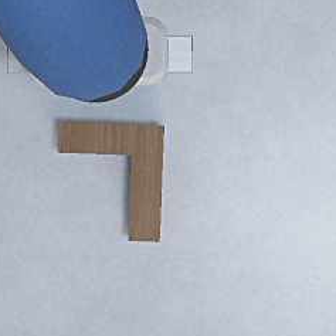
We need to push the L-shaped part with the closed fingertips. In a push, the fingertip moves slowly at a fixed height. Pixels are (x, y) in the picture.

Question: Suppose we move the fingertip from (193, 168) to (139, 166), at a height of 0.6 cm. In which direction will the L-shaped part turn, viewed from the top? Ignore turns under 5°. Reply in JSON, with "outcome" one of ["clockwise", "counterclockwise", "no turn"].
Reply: {"outcome": "no turn"}
